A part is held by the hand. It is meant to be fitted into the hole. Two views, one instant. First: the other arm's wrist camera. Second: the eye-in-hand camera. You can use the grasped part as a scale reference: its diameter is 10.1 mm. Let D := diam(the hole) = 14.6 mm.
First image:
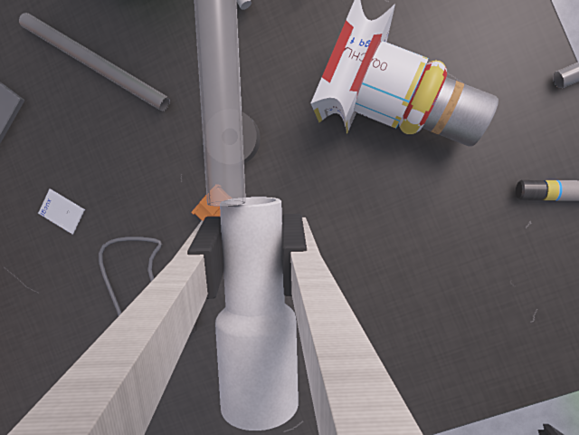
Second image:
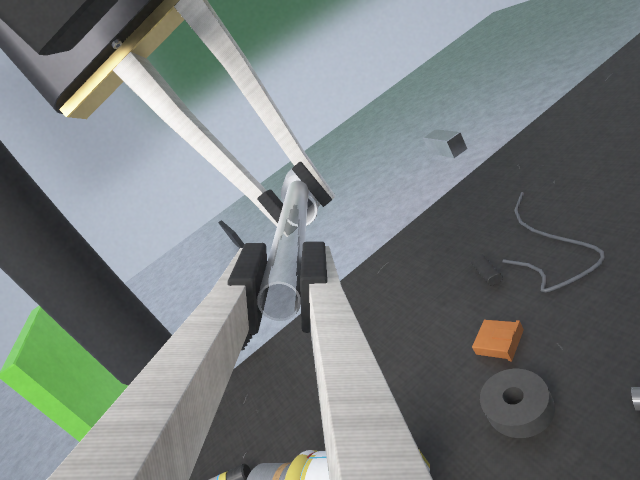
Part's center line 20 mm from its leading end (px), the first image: [222, 125]
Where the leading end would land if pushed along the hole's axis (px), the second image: [298, 190]
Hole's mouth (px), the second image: [300, 210]
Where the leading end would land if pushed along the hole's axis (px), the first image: [226, 205]
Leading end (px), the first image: [226, 203]
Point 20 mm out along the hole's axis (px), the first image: [247, 128]
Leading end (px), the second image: [297, 190]
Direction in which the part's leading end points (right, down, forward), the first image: [0.03, 0.98, 0.18]
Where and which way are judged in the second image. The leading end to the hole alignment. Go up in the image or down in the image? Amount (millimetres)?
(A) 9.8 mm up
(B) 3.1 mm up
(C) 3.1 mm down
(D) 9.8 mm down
D
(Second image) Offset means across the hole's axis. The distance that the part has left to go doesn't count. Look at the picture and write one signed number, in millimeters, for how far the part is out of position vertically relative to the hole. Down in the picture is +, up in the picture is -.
-9.8 mm
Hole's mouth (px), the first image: [250, 200]
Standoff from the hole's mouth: 0.6 mm
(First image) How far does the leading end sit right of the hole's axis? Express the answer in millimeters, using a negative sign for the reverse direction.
-6.6
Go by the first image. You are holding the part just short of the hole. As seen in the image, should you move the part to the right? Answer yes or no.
Yes
